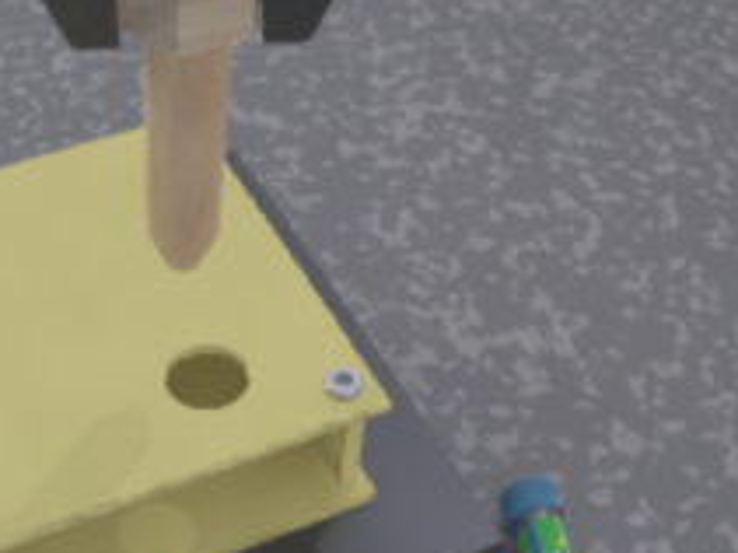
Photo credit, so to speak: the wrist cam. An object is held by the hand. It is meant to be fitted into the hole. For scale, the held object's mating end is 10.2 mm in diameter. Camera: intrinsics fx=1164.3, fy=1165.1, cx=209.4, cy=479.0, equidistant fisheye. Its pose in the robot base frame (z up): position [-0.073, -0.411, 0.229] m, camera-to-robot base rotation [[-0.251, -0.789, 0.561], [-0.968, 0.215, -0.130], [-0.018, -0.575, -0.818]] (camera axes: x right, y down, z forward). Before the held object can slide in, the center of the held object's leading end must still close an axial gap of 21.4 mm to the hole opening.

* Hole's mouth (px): (207, 376)
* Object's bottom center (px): (182, 259)
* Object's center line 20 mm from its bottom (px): (185, 148)
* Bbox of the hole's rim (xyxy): [164, 344, 250, 410]
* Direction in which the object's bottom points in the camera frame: [-0.04, 0.58, 0.82]
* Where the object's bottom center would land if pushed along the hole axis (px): (187, 358)
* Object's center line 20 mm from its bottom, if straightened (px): (177, 148)
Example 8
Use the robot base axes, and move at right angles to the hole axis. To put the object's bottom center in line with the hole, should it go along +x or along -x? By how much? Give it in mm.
4 mm -x
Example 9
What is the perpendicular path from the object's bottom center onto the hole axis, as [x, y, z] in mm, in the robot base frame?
[-4.4, -2.0, 0.0]
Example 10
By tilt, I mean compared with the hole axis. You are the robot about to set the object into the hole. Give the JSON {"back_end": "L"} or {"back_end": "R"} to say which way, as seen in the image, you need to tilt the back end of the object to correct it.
{"back_end": "L"}
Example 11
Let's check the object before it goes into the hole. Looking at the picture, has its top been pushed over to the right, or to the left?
Right
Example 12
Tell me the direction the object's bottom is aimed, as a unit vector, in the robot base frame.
[0.01, 0.05, -1.00]
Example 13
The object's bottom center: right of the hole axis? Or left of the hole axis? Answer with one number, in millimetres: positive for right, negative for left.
-3
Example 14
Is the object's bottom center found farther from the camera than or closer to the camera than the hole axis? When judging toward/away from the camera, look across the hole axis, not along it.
Farther
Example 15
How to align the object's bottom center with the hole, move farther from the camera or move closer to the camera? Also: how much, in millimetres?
4 mm closer
